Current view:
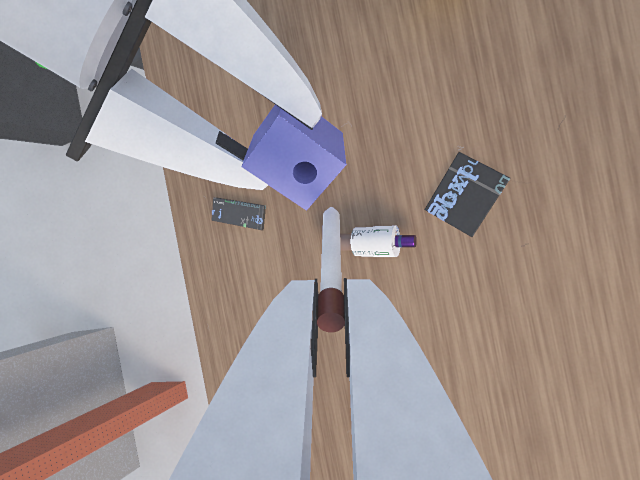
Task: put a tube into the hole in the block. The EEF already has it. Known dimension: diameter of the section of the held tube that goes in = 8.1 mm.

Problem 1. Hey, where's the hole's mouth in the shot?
(304, 172)
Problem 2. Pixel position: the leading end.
(331, 208)
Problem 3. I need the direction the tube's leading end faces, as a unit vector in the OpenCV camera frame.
[0.02, -0.56, 0.83]
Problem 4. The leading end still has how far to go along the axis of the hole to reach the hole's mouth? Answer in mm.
0.2 mm
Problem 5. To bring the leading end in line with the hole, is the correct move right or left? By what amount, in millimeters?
left, 13.2 mm
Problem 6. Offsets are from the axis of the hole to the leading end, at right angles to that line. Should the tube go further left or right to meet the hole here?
left
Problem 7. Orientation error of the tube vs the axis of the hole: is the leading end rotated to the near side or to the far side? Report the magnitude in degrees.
0 degrees
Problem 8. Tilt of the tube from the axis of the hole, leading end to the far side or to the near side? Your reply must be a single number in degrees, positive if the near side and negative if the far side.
0
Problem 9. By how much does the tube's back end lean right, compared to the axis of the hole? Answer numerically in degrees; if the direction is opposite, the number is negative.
-1
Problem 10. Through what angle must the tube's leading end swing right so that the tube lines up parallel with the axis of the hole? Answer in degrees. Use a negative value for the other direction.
-1
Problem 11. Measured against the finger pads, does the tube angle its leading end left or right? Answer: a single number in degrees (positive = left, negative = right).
0
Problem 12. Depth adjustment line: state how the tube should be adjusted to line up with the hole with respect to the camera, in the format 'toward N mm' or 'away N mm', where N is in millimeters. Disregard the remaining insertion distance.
toward 19.1 mm
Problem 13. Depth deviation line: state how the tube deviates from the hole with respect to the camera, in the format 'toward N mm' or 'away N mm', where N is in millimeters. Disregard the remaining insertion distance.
away 19.1 mm
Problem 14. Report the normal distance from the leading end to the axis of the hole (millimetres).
23.2 mm
